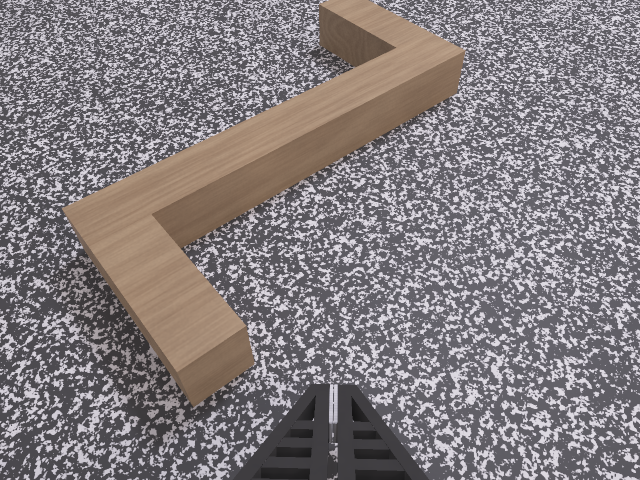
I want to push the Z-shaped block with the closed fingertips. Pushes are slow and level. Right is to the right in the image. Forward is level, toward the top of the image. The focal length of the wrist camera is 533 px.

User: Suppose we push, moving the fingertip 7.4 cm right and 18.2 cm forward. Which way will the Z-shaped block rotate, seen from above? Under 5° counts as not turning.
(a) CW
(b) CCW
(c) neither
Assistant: c

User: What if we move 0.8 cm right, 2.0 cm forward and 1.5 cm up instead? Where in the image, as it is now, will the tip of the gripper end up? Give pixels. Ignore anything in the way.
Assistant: (366, 290)

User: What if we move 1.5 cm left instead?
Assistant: (271, 394)

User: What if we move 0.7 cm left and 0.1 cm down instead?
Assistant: (306, 395)

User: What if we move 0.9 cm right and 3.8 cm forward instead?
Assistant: (362, 269)
